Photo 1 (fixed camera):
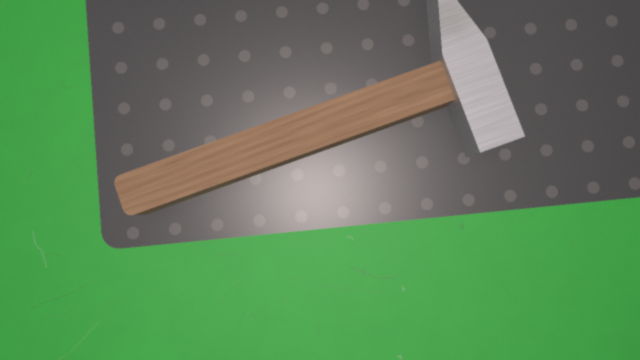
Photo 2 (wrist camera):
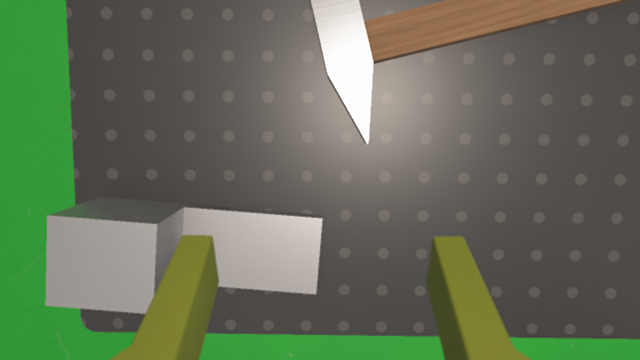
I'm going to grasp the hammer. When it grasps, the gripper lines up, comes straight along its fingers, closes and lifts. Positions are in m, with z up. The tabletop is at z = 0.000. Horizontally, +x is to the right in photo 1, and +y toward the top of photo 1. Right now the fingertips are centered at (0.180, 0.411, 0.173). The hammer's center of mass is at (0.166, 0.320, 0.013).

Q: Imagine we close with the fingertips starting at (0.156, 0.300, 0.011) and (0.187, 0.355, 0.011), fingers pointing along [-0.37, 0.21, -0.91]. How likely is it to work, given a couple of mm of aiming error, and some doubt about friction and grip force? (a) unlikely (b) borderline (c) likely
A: b
